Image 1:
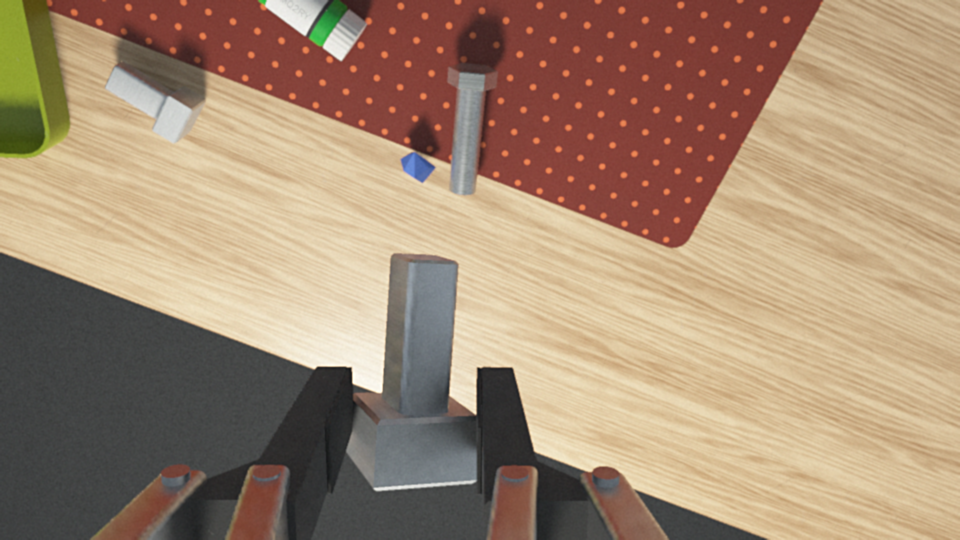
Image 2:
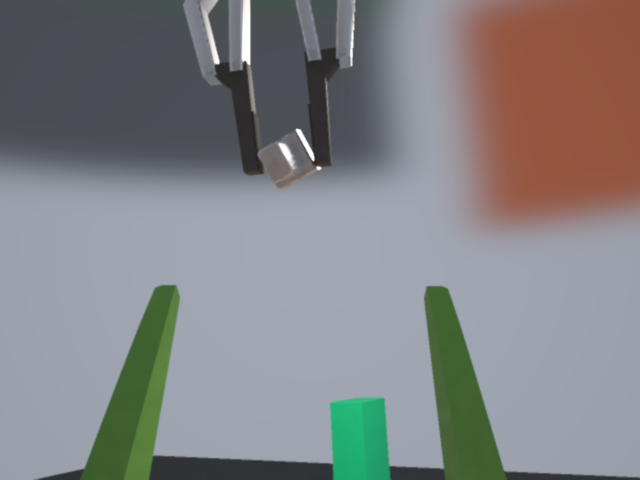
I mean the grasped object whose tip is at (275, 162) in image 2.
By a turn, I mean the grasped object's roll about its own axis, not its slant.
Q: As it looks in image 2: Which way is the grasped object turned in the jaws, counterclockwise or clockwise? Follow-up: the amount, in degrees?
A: counterclockwise, 22.3°
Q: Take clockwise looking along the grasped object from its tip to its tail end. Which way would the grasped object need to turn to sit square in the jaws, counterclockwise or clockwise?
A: clockwise
